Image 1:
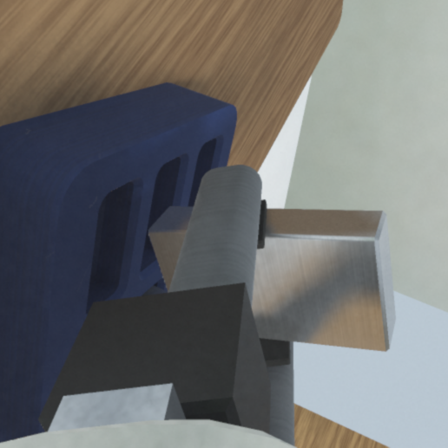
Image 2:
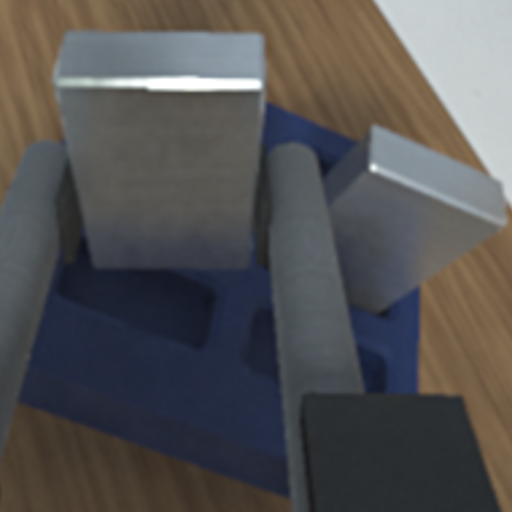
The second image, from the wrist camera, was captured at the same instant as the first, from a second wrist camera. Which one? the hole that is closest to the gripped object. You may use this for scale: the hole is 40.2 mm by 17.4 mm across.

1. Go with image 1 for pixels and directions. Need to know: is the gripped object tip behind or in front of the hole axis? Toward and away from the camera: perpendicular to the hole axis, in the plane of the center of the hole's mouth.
behind
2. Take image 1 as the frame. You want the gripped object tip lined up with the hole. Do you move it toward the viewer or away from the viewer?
toward
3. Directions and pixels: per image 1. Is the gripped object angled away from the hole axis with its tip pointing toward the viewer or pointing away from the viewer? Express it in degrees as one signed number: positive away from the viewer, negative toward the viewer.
13
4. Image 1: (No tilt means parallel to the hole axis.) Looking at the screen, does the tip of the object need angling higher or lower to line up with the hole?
Higher
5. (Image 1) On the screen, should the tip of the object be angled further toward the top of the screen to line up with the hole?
Yes
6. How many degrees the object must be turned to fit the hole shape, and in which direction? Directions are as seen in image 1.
12° clockwise
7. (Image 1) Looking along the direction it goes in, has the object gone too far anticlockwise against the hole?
Yes
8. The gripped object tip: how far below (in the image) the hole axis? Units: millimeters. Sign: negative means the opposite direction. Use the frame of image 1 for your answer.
-2.0
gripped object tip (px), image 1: (173, 269)
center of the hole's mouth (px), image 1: (114, 251)
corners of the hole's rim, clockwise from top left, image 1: (104, 200), (140, 181), (123, 292), (88, 320)
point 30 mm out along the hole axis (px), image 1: (205, 290)
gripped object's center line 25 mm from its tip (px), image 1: (251, 274)
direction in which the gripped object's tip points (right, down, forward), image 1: [-0.94, -0.01, 0.34]
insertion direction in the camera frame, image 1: [-0.91, -0.35, 0.20]
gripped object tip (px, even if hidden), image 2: (172, 244)
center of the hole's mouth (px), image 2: (142, 289)
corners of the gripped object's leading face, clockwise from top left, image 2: (102, 222), (244, 224), (245, 267), (97, 266)
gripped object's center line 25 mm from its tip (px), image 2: (168, 183)
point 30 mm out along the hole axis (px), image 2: (181, 237)
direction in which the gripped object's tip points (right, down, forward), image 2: [-0.01, 0.68, 0.73]
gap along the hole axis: 17.3 mm
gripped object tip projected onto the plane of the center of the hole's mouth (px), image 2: (151, 273)
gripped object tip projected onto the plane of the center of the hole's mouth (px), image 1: (123, 247)
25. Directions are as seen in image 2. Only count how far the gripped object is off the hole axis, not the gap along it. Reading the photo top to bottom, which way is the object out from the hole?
Toward the top
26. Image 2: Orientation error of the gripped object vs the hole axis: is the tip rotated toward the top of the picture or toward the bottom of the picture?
down
